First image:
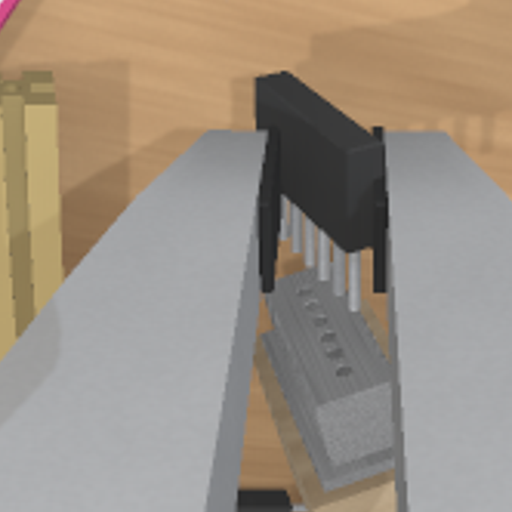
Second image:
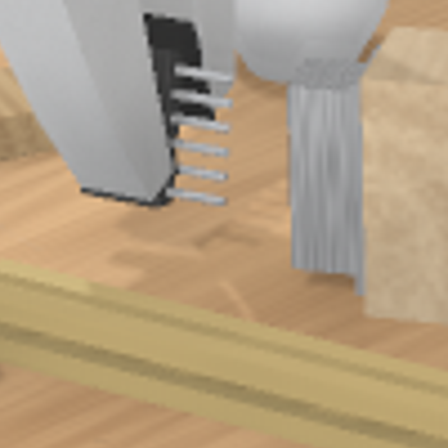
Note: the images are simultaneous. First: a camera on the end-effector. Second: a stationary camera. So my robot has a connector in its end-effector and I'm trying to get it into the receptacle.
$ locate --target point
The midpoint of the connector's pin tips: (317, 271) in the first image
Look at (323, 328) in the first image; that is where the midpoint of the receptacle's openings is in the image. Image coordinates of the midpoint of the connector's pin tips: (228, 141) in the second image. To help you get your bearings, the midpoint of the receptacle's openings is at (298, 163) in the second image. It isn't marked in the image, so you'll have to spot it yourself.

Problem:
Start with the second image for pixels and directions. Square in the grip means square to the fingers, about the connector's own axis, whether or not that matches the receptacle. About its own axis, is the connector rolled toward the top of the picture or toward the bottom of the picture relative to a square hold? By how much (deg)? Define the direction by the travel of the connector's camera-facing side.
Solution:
30 deg up

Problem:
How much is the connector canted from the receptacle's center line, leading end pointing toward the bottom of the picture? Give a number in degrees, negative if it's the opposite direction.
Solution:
5

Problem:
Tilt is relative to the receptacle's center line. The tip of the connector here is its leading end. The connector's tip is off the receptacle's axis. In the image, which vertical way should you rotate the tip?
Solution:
Up

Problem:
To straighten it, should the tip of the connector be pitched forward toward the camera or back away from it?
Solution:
The tip should be pitched back away from the camera.

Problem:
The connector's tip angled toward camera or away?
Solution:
toward

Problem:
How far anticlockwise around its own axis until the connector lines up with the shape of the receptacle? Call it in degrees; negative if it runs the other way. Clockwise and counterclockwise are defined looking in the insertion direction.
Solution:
-13

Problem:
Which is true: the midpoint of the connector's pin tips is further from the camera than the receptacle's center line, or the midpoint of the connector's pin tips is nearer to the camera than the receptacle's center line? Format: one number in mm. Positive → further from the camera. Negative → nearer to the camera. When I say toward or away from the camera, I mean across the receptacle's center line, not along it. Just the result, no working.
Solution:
0.0
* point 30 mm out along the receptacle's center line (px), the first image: (266, 124)
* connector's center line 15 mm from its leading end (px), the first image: (315, 159)
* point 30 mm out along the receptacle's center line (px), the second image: (91, 144)
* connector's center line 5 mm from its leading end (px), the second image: (196, 135)
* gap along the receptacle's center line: 10.2 mm
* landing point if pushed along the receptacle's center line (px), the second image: (299, 147)
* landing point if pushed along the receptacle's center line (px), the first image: (335, 335)

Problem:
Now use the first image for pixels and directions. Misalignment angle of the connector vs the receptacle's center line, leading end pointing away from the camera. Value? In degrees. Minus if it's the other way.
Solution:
-1
